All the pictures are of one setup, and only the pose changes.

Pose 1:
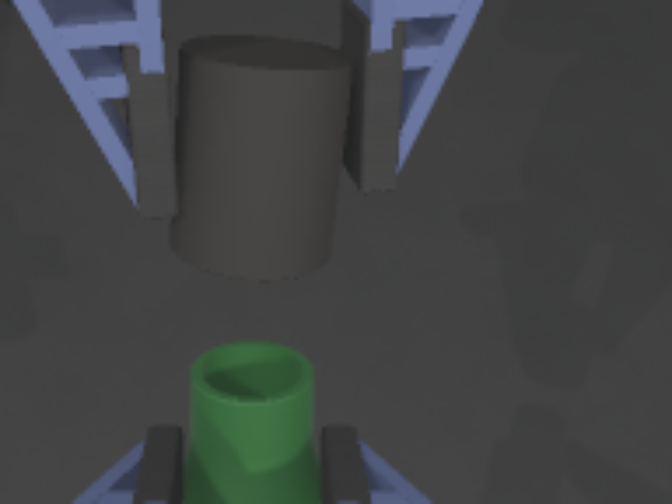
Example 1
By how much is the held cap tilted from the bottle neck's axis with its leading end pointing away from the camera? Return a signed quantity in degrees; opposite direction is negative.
0
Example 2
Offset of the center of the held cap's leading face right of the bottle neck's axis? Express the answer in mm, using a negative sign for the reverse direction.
-0.3
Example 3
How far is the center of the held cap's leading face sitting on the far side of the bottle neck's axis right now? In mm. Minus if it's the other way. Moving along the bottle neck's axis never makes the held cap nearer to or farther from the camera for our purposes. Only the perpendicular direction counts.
0.3
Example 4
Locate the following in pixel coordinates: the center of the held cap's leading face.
x=250, y=246

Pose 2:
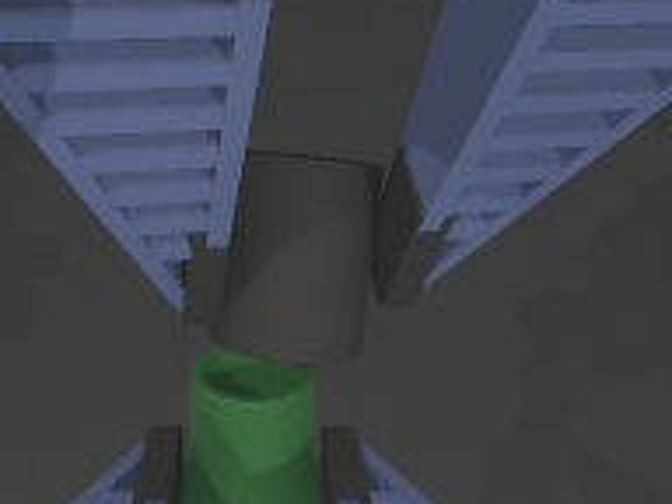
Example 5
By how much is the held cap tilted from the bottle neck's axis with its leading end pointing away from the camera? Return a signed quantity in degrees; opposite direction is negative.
-15
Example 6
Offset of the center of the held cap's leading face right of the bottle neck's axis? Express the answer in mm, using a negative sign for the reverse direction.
4.9
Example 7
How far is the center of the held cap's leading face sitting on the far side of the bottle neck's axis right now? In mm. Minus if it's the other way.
1.2
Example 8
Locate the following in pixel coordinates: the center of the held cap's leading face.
x=284, y=343

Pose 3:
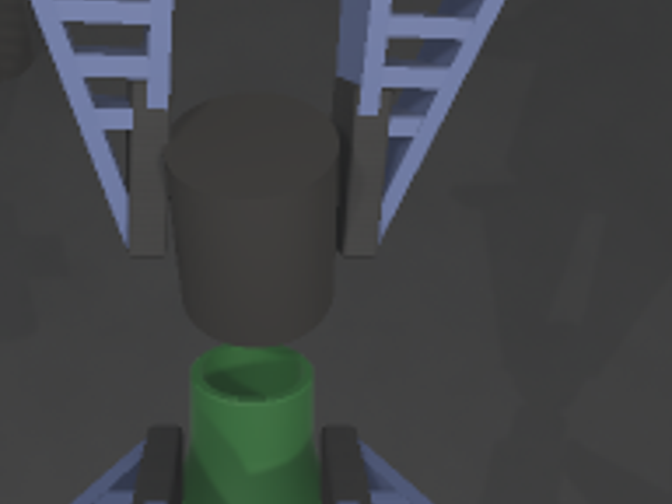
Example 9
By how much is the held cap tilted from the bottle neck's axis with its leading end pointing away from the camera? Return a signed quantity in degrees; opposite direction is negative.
21
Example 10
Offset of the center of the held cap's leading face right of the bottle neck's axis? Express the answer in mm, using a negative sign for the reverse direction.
0.9
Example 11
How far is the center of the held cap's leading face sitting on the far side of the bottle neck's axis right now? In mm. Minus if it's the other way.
5.3
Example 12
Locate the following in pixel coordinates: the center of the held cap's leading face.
x=257, y=289

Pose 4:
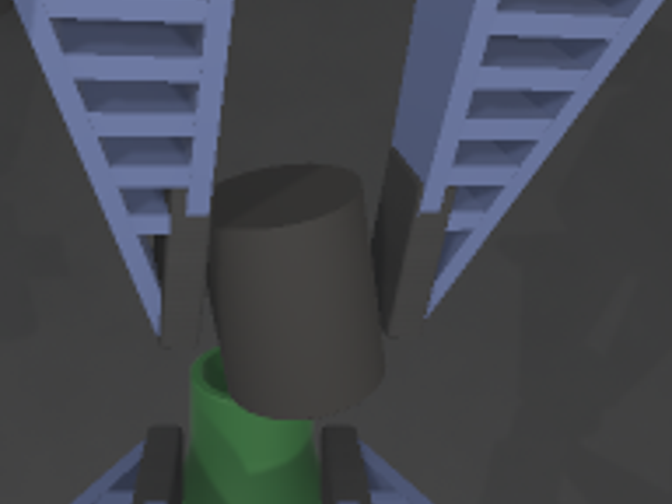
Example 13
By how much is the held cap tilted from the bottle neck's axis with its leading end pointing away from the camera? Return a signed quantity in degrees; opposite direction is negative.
1
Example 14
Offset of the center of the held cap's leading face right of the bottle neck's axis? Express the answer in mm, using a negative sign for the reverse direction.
8.2
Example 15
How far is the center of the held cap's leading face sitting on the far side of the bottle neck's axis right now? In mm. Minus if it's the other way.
-4.4
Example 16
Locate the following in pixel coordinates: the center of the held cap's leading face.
x=306, y=373

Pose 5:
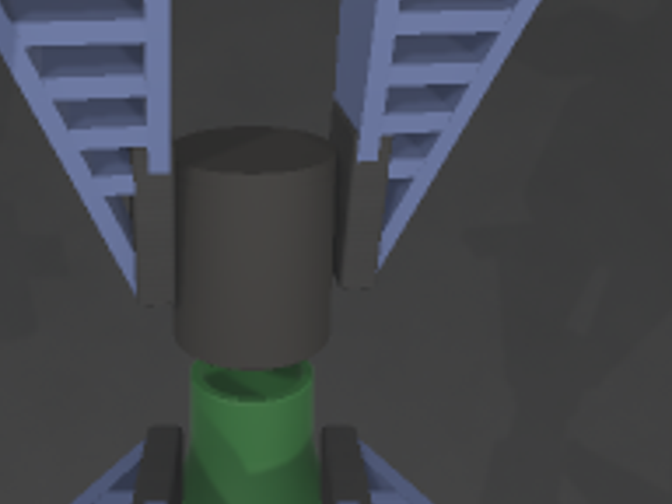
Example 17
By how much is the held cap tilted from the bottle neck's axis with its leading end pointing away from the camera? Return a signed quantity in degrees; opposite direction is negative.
0
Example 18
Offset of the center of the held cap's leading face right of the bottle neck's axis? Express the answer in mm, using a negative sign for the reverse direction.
0.0
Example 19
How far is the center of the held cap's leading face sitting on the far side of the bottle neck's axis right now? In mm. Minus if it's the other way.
0.0
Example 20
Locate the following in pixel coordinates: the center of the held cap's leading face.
x=251, y=331

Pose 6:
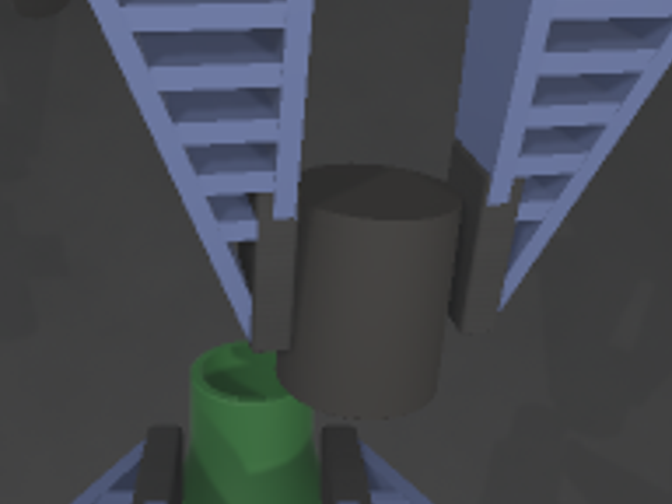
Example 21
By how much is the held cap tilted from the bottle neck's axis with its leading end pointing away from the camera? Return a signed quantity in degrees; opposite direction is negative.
0
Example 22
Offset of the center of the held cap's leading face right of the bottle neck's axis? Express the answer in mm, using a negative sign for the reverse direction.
15.6
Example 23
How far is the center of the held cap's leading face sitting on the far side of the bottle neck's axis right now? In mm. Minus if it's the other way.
-5.0
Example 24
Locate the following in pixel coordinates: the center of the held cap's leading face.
x=355, y=375

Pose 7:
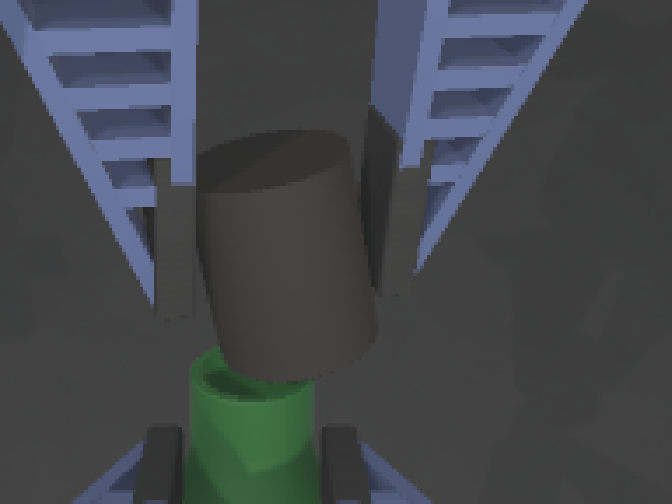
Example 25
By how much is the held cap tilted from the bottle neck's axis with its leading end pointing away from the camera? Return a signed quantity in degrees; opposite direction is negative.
2
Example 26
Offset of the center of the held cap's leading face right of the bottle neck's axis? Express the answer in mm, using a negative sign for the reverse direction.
7.1
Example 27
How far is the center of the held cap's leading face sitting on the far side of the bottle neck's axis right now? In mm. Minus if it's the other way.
-1.9
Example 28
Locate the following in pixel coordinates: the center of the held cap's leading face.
x=299, y=338

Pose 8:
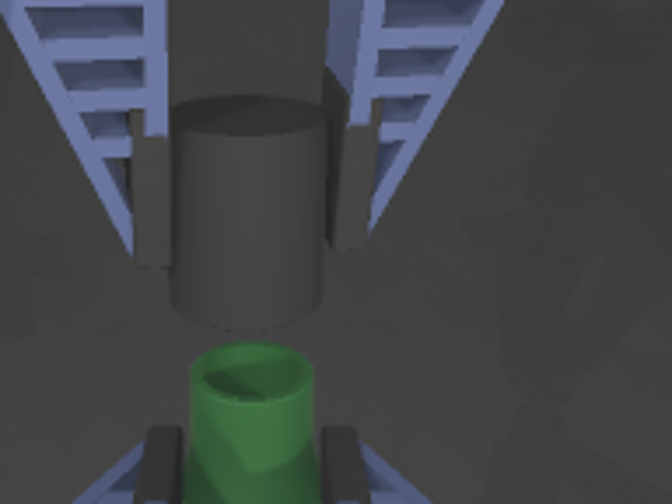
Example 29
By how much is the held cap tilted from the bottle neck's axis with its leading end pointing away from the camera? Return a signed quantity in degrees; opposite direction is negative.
0
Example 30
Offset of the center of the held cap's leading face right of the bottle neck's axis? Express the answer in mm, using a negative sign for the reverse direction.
-0.9
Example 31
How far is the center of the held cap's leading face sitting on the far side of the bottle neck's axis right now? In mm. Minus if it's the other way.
4.2
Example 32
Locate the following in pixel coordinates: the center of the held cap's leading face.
x=246, y=295
